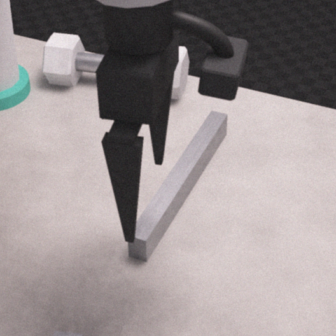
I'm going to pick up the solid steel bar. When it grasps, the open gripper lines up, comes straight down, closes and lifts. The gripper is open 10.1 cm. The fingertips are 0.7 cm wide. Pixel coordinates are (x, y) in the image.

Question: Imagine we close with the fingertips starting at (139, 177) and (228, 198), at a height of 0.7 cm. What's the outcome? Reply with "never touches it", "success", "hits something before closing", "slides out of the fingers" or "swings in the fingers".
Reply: success
